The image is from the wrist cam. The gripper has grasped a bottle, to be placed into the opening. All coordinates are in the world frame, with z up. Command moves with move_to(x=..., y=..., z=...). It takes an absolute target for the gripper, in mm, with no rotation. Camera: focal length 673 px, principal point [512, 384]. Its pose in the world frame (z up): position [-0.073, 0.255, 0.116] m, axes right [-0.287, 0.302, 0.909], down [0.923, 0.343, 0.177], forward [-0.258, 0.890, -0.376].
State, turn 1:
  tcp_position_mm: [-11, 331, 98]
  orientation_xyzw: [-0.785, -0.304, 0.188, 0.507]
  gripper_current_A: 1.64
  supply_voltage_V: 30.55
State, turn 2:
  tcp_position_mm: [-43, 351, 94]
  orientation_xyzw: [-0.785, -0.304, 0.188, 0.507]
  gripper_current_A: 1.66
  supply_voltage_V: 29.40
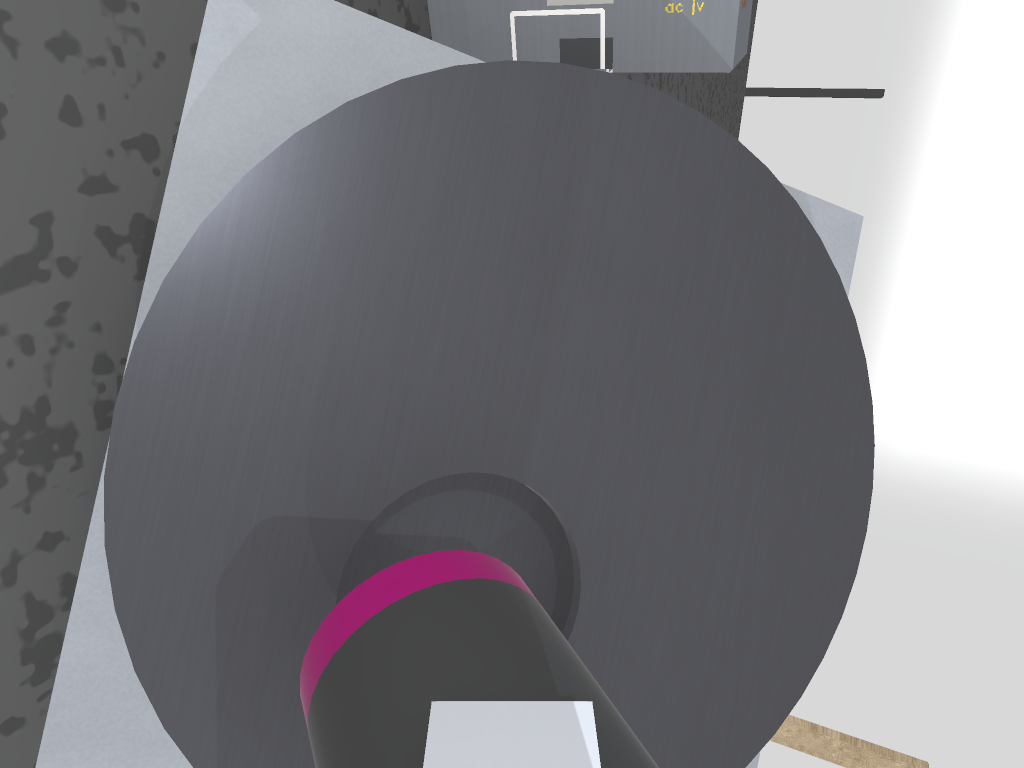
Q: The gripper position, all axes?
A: [-43, 351, 94]
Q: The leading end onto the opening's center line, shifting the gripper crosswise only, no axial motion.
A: move_to(x=-49, y=358, z=103)
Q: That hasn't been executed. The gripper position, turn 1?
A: [-11, 331, 98]
